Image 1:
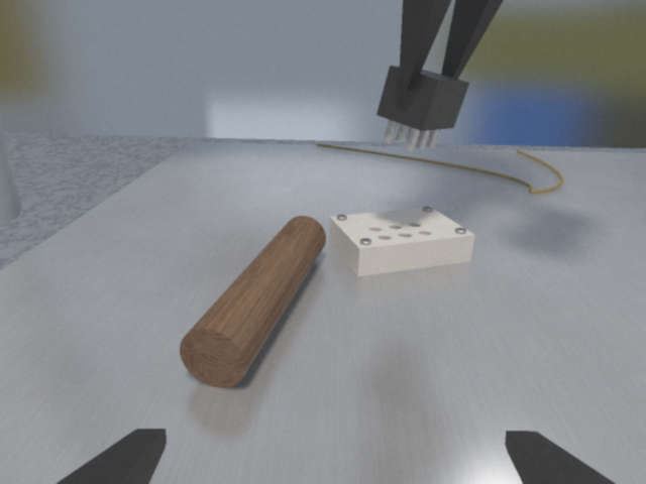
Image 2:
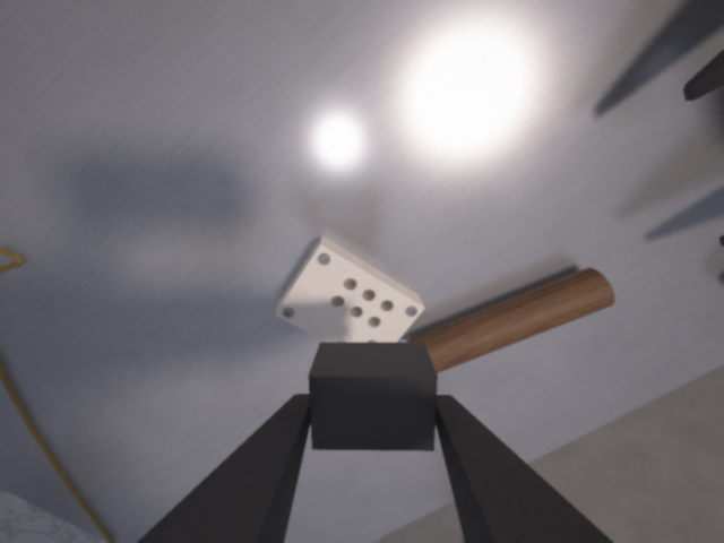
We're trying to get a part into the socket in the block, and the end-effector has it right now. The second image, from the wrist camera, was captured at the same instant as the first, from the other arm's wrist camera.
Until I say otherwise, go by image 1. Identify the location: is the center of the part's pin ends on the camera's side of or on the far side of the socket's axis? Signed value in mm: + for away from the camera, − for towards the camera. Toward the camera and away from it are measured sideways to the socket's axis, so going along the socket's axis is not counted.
-0.9
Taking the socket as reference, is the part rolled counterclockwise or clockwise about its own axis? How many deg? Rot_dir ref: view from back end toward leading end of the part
Counterclockwise, 35 degrees
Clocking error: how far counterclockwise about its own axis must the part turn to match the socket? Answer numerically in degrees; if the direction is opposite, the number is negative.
-35
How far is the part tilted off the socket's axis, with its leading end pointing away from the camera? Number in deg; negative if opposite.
0
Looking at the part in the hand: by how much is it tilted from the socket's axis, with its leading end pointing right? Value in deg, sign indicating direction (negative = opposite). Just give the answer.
-12
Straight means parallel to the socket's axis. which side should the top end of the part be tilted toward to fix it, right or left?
left
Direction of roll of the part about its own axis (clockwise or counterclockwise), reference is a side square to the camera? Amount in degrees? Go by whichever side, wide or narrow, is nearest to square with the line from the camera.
Clockwise, 24 degrees
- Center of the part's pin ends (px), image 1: (409, 144)
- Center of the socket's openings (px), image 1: (400, 230)
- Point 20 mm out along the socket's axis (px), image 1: (403, 195)
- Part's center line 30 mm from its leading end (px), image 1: (428, 82)
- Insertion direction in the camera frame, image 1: [-0.02, 0.91, 0.42]
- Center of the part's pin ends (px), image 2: (371, 359)
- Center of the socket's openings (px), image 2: (362, 304)
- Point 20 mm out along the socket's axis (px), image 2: (365, 324)
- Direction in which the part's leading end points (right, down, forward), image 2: [0.02, -0.21, 0.98]
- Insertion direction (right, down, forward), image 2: [-0.07, -0.38, 0.92]
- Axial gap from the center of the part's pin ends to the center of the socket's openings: 47.3 mm
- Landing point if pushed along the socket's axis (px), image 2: (363, 303)
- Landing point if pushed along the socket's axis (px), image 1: (400, 231)
